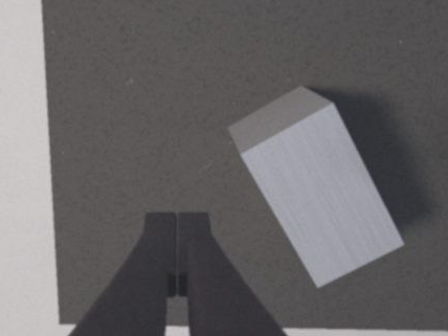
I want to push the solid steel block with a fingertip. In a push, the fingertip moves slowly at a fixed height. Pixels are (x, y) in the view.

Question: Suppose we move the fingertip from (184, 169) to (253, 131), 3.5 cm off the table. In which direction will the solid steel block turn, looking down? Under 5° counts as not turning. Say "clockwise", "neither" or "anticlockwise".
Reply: clockwise
